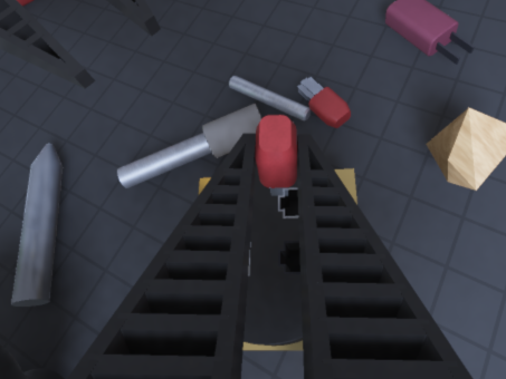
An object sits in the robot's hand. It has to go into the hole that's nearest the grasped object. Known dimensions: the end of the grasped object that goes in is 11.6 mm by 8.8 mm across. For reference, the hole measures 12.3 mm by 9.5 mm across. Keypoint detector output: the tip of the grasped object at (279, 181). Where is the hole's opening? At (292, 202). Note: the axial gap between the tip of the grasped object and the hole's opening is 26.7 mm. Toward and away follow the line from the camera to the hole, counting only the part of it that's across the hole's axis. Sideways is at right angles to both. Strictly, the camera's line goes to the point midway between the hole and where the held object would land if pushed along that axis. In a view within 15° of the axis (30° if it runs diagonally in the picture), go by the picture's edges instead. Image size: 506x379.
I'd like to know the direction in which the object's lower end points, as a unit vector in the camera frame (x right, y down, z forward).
[0.05, 0.49, 0.87]
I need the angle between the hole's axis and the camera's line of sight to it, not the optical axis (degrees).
20 deg
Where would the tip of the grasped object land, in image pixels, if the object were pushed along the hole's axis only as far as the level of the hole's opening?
(289, 203)
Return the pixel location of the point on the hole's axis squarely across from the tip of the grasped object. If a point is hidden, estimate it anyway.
(283, 180)
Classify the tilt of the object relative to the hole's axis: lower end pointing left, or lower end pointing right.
Left
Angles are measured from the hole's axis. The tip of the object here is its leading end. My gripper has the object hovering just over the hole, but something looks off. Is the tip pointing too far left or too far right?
Too far left.
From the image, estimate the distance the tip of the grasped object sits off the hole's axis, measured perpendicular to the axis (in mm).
1.6 mm
